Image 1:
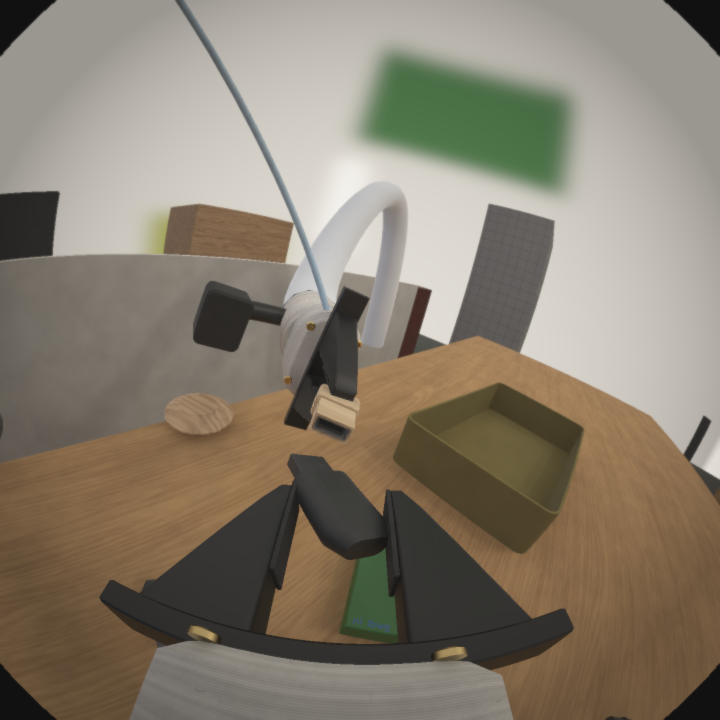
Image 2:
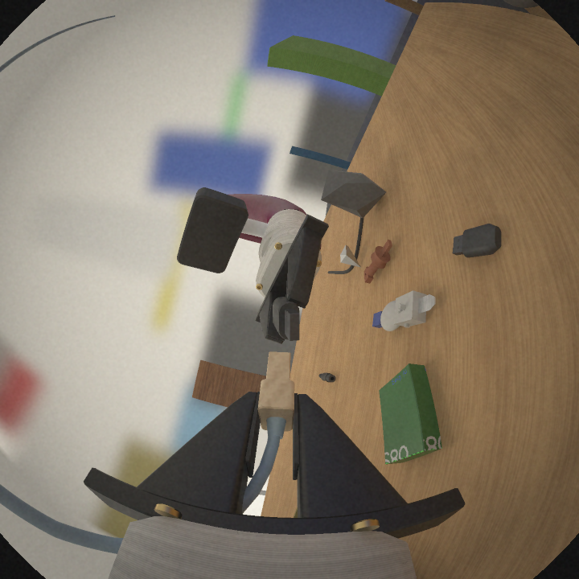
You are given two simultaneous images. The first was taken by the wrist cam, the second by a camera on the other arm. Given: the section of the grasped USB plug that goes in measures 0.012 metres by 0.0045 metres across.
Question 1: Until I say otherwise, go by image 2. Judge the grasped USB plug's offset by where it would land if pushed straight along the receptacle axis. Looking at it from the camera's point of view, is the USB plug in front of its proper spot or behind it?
front
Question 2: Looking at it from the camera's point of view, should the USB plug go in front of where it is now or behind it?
behind
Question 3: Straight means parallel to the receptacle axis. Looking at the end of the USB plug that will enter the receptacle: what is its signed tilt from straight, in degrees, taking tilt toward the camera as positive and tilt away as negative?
28°
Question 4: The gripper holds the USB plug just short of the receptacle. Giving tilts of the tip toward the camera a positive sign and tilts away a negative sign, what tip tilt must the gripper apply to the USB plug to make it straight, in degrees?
-28°
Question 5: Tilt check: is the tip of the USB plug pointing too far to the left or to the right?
right
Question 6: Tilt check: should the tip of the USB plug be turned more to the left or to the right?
left
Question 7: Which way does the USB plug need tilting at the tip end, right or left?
Left
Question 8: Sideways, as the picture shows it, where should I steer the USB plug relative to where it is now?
Further left
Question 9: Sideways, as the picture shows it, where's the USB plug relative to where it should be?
Too far right
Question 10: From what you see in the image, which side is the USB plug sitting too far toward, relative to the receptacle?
The right
